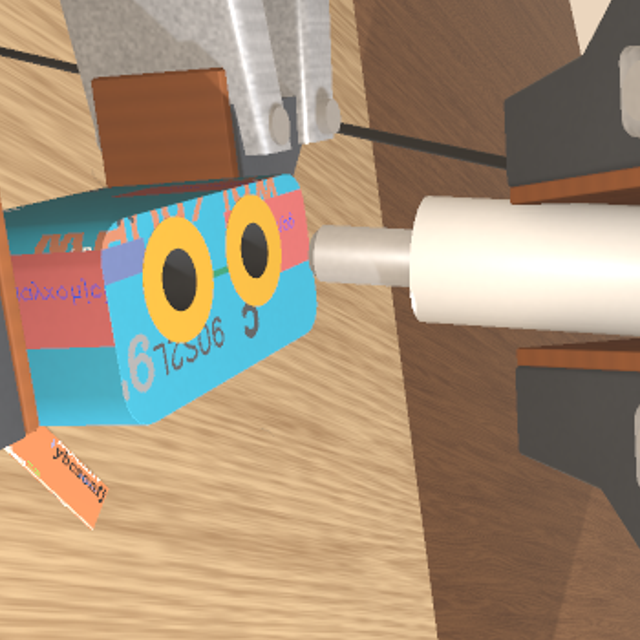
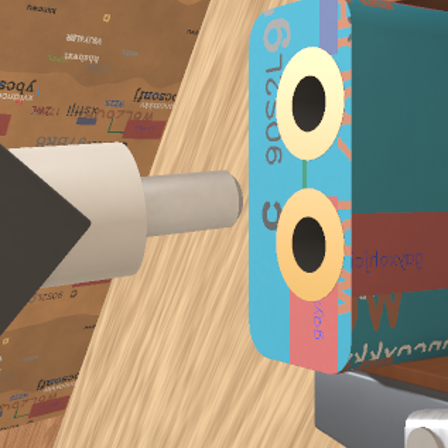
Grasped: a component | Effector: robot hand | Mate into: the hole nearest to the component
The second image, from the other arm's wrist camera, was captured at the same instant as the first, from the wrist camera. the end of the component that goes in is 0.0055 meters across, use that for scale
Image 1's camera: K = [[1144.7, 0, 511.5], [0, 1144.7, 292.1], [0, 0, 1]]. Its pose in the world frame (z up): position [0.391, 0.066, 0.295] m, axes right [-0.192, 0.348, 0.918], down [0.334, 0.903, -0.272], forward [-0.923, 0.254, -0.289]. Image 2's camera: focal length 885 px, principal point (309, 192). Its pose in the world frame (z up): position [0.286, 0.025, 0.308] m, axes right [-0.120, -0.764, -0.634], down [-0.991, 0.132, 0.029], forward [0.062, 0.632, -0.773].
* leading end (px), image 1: (315, 252)
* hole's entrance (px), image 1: (254, 250)
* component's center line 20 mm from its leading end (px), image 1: (519, 264)
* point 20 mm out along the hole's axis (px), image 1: (437, 240)
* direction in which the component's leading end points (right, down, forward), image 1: [-0.98, -0.06, 0.17]
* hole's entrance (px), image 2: (308, 244)
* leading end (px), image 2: (234, 197)
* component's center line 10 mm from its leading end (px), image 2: (133, 208)
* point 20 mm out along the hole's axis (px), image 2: (128, 252)
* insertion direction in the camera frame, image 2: [0.80, 0.00, 0.60]
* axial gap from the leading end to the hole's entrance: 9 mm
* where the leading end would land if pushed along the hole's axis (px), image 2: (310, 197)
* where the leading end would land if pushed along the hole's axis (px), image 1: (231, 257)
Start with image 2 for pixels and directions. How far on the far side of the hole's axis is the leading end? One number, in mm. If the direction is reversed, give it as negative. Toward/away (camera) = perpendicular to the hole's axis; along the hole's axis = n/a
0
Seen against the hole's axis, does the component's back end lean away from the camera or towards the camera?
away
